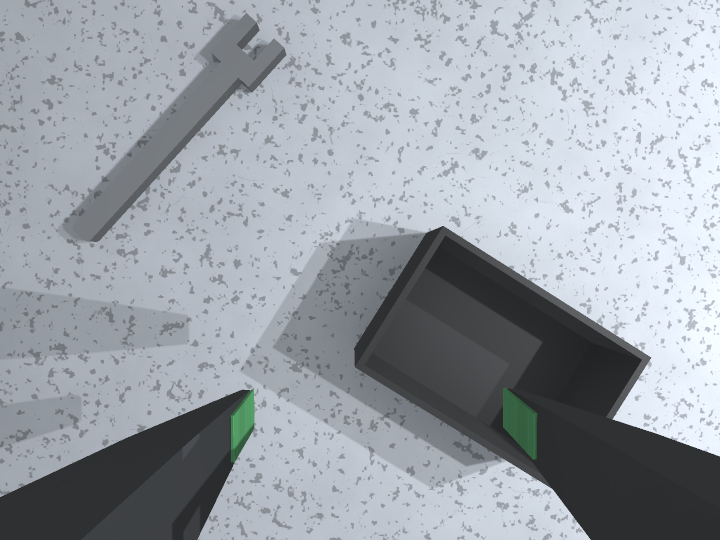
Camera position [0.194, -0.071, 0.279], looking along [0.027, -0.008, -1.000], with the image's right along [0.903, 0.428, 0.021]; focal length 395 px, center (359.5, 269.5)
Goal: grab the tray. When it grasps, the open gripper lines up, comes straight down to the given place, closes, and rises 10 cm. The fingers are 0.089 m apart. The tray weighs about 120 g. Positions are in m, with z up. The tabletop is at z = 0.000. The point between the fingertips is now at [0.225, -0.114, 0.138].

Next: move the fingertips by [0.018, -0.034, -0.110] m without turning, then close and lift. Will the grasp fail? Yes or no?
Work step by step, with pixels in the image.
Open fingertips: [299, 404] and [439, 403]
Their height above the table: 0.029 m
Way in: a finger hits the tray at [448, 416].
Answer: Yes

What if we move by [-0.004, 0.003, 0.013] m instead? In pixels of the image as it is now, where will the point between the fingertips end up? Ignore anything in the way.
[374, 408]

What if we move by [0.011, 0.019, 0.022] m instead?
[444, 394]

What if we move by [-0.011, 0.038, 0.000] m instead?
[396, 297]

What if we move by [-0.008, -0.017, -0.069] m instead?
[344, 382]

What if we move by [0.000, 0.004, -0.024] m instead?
[379, 377]

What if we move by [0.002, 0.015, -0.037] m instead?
[391, 349]

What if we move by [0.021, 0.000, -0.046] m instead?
[412, 391]
